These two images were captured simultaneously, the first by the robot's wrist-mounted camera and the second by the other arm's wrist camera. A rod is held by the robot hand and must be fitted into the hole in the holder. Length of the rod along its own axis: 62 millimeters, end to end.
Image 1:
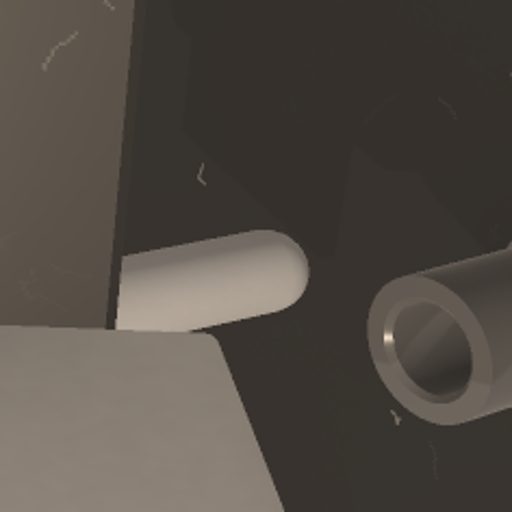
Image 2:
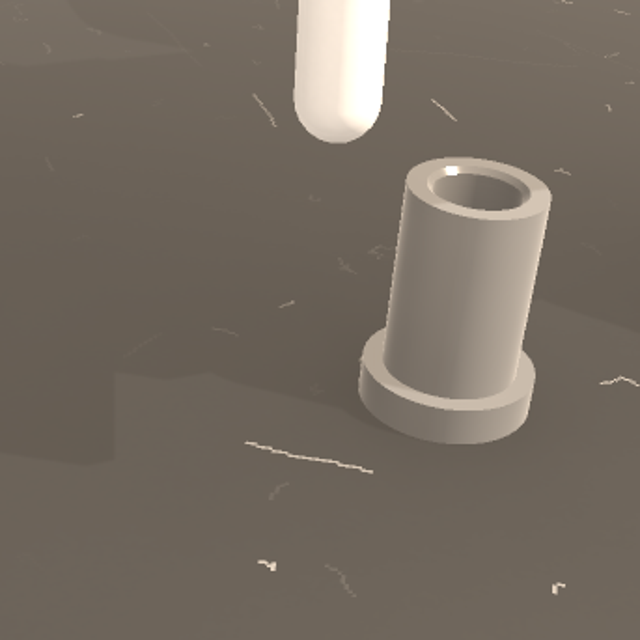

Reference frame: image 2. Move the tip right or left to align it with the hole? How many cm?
Right, 1.42 cm
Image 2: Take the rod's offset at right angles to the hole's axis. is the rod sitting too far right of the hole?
no
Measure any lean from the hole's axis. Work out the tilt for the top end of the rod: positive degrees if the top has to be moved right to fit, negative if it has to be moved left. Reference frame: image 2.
+2°
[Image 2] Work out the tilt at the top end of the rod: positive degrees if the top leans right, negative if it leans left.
-2°
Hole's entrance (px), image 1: (426, 350)
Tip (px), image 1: (297, 264)
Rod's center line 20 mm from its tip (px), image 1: (126, 299)
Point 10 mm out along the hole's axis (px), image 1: (342, 375)
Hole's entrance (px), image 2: (478, 187)
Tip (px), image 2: (334, 139)
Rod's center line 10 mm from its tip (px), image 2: (342, 34)
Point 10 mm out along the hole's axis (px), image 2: (495, 87)
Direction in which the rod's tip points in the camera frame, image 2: [-0.06, 0.83, 0.56]
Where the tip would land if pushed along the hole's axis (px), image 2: (331, 168)
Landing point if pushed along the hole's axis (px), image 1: (321, 258)
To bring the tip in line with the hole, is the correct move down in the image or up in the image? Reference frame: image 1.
Down
